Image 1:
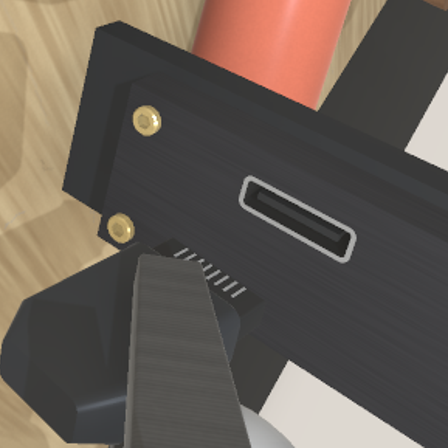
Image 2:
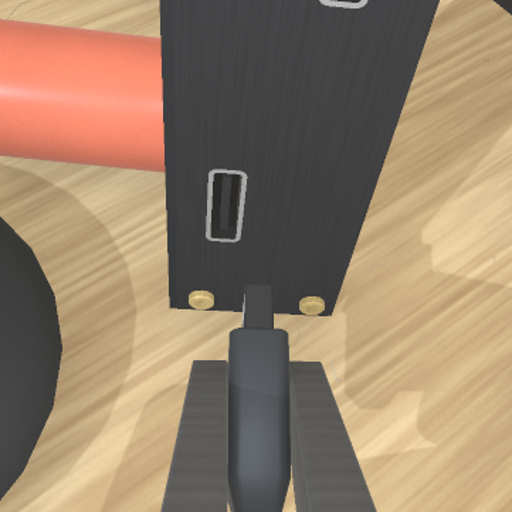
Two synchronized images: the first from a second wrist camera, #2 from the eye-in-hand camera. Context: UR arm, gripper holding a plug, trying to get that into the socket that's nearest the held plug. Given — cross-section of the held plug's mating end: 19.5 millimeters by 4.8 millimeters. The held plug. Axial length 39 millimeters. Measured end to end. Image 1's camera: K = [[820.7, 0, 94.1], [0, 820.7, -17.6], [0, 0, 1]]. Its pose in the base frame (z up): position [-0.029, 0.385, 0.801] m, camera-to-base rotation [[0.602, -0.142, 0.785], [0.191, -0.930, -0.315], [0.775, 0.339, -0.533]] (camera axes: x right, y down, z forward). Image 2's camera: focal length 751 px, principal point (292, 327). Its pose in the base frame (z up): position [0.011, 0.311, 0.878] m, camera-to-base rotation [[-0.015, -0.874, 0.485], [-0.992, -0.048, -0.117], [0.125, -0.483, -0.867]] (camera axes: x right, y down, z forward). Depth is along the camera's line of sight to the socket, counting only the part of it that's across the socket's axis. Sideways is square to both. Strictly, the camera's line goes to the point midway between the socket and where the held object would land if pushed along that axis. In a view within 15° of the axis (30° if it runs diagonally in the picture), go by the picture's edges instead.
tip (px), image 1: (214, 279)
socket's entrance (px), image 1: (295, 217)
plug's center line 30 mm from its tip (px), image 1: (84, 359)
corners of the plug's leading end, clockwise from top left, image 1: (172, 235), (267, 301), (260, 326), (166, 259)
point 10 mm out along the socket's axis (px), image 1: (270, 240)
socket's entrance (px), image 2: (225, 208)
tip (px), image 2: (256, 305)
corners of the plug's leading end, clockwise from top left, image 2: (245, 282), (273, 283), (266, 325), (242, 324)
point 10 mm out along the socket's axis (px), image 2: (223, 251)
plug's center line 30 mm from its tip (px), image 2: (256, 470)
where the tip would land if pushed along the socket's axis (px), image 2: (257, 224)
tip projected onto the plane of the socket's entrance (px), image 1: (264, 236)

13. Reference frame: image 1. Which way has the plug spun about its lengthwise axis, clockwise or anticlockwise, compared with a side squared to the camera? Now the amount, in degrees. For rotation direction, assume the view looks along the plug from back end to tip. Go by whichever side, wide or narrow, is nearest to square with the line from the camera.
anticlockwise, 34 degrees

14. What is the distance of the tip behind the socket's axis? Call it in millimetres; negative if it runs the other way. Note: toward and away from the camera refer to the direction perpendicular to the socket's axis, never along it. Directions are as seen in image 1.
7.6

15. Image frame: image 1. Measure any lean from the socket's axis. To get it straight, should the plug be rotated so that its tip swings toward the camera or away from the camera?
Away from the camera

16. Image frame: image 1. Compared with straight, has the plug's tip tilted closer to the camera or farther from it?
Closer to the camera.

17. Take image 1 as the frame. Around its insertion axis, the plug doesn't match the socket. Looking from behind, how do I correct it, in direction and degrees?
Clockwise by 2°

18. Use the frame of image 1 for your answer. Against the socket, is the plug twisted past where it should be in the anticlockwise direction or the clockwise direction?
anticlockwise

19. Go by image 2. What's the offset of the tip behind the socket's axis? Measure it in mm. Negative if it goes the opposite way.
4.6

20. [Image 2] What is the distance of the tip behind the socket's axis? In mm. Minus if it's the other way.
4.6
